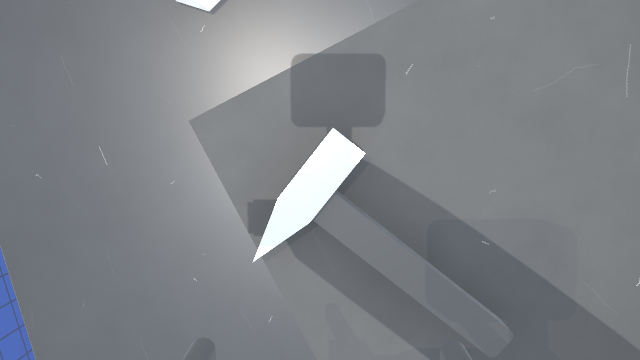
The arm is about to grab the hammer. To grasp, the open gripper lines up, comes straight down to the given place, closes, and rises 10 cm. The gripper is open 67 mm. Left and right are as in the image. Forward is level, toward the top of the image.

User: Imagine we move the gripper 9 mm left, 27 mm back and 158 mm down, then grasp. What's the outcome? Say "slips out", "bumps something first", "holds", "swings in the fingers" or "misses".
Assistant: bumps something first
